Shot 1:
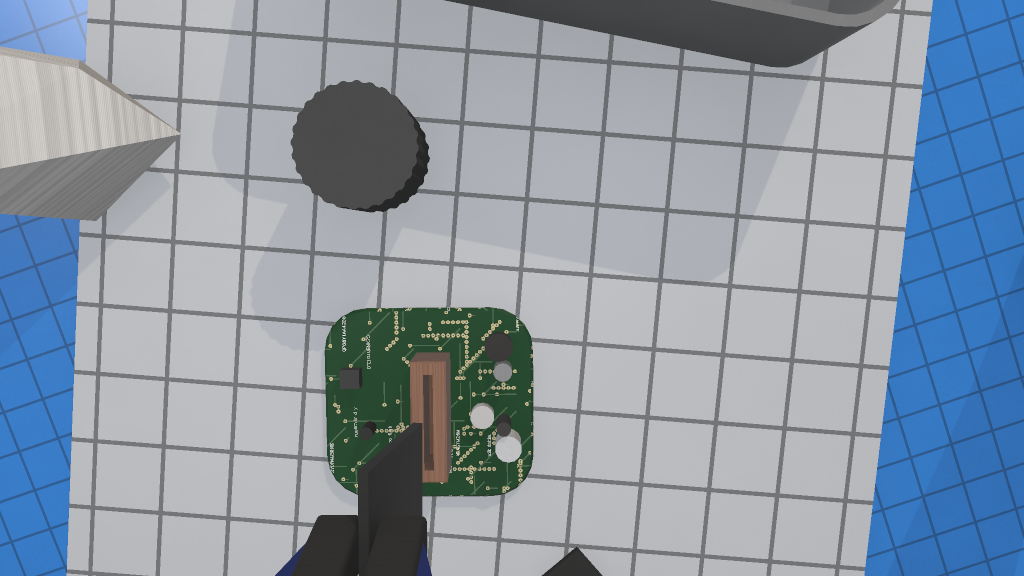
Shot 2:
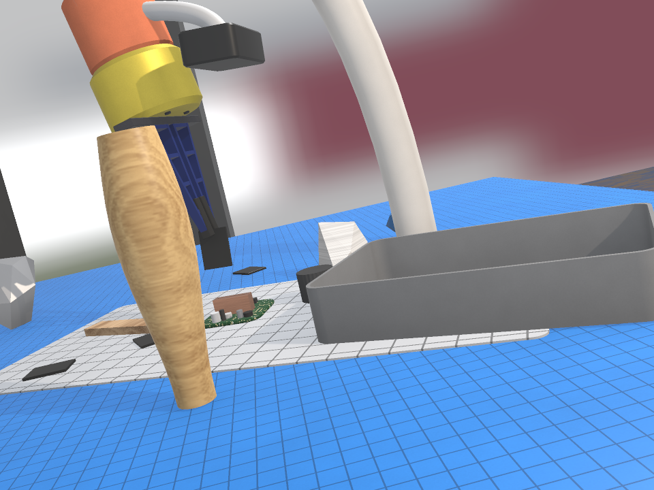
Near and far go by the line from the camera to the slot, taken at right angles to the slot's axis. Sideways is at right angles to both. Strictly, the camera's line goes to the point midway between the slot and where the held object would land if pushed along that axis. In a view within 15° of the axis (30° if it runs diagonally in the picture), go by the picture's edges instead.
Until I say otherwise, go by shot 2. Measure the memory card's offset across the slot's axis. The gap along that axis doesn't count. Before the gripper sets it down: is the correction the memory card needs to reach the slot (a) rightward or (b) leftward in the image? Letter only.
a

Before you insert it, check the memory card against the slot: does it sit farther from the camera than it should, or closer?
Farther

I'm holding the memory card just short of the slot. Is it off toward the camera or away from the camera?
It's off away from the camera.

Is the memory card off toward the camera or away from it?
away

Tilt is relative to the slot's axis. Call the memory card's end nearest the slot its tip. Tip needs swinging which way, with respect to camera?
Away from the camera.

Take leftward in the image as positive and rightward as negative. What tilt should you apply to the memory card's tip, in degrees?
-5°

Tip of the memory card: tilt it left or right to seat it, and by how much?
Right by 5°
